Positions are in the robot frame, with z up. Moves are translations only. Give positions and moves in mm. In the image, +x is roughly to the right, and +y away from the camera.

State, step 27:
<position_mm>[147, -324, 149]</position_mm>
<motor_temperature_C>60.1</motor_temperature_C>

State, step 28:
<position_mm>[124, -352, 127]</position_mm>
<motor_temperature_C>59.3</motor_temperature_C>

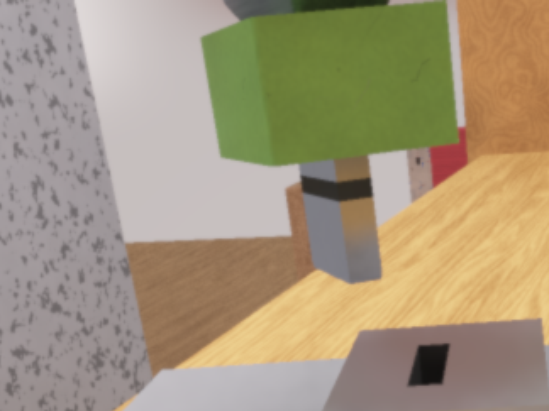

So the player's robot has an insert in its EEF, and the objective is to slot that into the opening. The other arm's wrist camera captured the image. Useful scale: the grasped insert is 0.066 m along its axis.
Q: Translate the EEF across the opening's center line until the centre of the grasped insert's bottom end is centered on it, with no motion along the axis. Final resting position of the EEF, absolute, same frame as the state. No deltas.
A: [135, -355, 127]
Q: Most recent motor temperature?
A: 59.3 C
